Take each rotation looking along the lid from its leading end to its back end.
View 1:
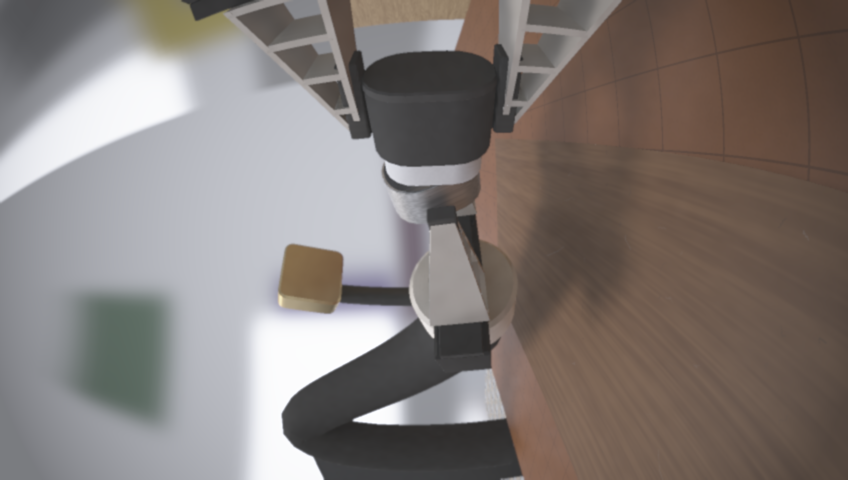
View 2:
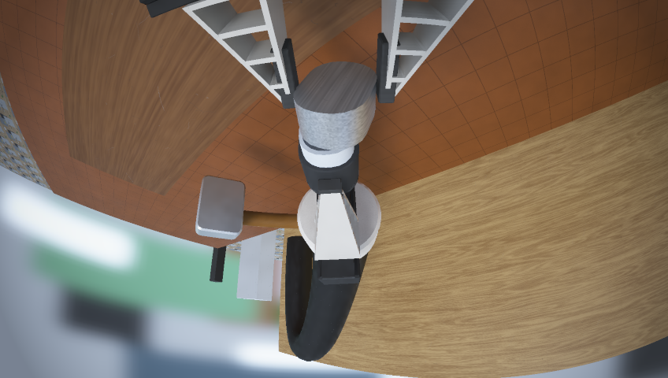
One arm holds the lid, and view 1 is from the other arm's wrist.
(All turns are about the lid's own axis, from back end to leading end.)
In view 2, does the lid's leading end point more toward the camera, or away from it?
away
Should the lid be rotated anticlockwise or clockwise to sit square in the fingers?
clockwise
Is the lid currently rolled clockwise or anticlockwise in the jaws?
anticlockwise
